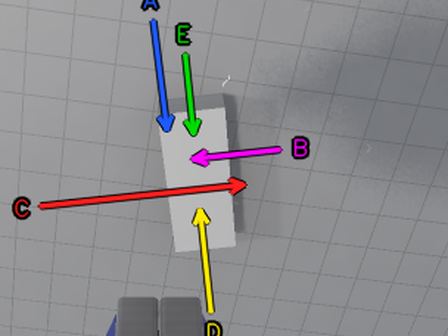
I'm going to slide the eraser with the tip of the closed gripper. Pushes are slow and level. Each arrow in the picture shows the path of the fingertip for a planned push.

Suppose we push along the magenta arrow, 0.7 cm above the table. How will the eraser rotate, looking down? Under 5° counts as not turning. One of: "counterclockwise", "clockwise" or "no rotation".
counterclockwise

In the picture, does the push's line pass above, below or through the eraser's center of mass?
Above it

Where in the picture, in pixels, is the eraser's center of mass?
[198, 175]
